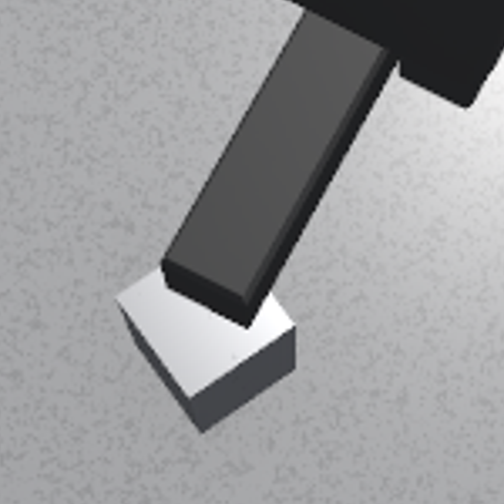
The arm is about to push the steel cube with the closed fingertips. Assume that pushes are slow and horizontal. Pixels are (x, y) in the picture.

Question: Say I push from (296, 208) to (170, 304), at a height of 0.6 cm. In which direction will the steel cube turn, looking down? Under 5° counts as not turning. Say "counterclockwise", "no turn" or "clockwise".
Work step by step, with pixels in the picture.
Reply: In the picture, it goes mostly left.
The center of mass is at (210, 335). Projected to the push's height, it's at (212, 344).
The push's line passes above the center of mass.
Pushing left, above the center of mass, turns it counterclockwise.
Answer: counterclockwise
